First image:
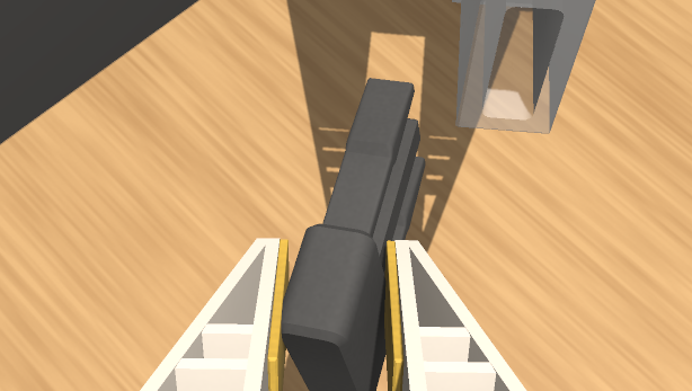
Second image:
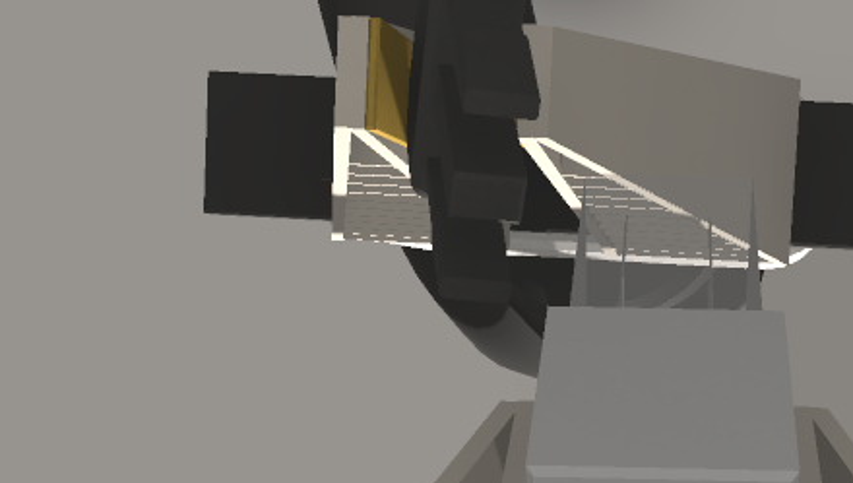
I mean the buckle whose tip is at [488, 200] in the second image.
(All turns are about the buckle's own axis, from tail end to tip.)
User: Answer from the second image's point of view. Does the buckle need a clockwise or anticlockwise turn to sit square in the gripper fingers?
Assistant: Anticlockwise
